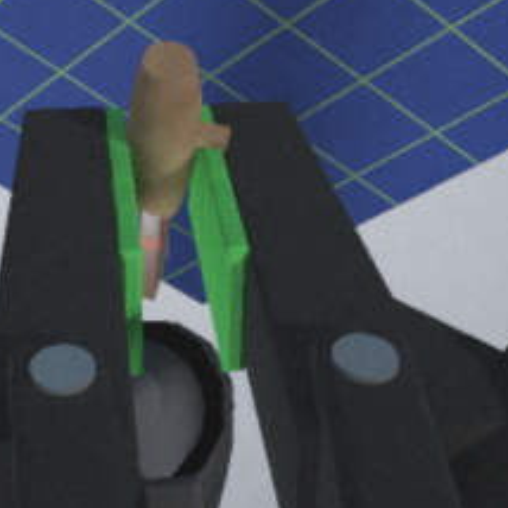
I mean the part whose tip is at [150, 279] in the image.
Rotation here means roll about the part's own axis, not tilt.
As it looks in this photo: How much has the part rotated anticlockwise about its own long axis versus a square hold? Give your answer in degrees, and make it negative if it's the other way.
-19
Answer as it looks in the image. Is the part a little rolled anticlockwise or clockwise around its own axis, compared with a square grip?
clockwise
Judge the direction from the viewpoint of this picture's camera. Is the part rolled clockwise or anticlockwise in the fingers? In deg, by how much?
clockwise, 19°
